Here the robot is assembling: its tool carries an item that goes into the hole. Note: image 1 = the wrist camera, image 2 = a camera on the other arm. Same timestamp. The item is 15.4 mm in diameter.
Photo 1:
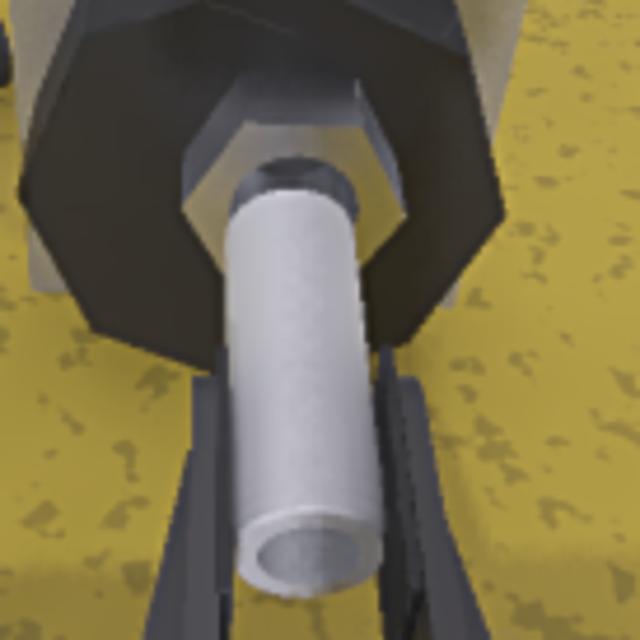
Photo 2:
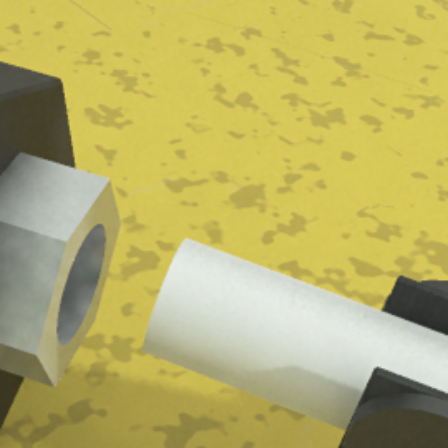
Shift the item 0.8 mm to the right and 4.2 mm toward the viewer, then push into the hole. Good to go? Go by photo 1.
No. That move goes the wrong way. Swing the item's back end 5 deg toward the viewer, pivoting on its tip. Shift the item 0.8 mm to the right and 4.2 mm away from the viewer. Then guide it straight in.
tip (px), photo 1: [289, 240]
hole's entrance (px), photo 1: [293, 212]
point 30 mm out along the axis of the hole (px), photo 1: [304, 364]
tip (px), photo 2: [165, 294]
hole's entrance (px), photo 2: [82, 284]
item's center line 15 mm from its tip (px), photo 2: [276, 337]
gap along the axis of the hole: 11.8 mm
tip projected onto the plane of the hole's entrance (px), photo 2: [80, 267]
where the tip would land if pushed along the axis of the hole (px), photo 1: [285, 185]

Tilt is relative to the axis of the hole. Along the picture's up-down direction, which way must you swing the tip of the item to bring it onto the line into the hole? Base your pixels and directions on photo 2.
Downward

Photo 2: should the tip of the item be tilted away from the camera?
yes

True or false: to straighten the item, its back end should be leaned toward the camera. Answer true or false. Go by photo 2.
true
